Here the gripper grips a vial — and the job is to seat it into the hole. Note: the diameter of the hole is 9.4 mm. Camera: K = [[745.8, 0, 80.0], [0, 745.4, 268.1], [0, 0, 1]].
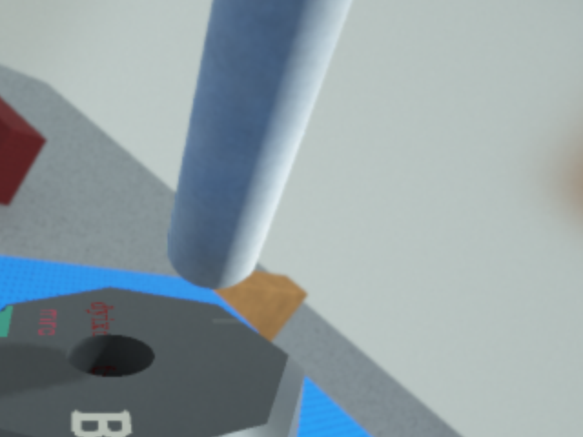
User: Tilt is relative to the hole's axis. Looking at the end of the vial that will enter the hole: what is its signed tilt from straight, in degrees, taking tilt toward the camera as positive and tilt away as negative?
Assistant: -32°
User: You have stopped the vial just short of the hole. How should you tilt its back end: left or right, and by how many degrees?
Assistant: Left, 5°
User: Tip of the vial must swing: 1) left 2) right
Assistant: 2
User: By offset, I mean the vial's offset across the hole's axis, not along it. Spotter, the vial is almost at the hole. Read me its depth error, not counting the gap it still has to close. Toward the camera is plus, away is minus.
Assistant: +2 mm
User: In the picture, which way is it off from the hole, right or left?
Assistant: right
